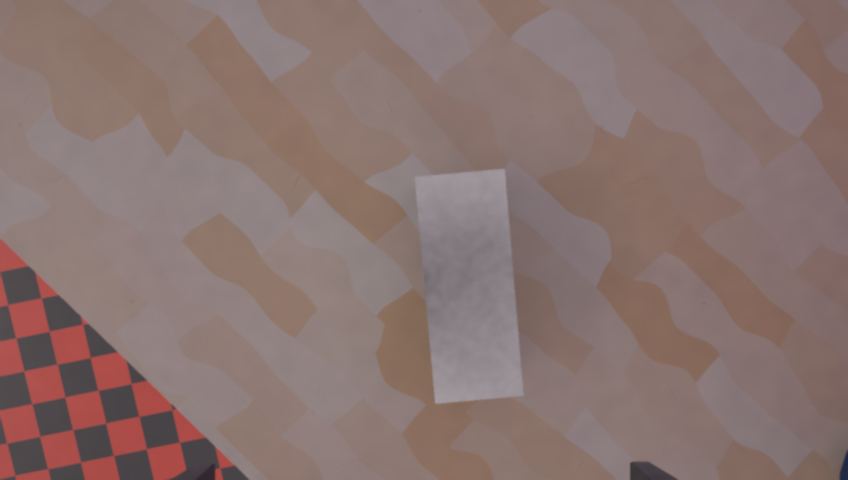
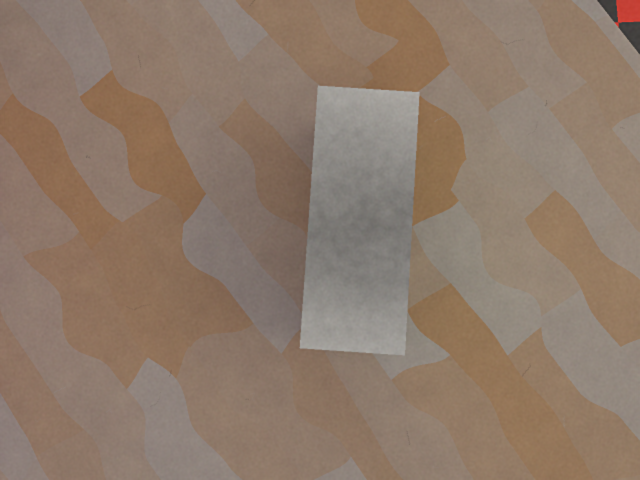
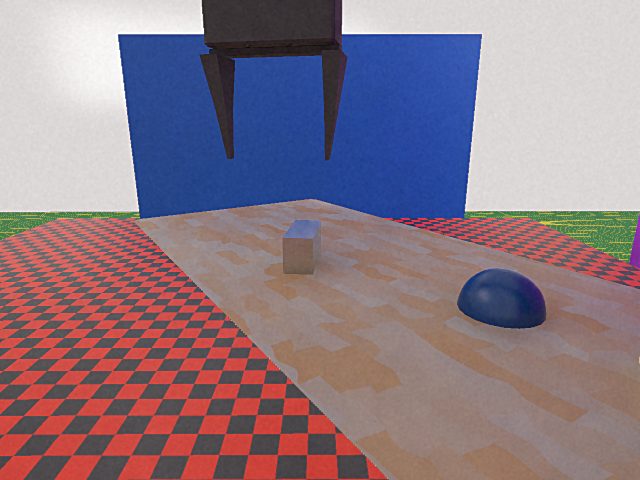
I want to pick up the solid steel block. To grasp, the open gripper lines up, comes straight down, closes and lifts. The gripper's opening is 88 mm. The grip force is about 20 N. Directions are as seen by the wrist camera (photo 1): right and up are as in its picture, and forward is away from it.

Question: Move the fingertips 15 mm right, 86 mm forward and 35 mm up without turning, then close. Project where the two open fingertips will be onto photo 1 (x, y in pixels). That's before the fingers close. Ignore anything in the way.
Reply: [339, 284] and [593, 283]

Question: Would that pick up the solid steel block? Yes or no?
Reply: Yes
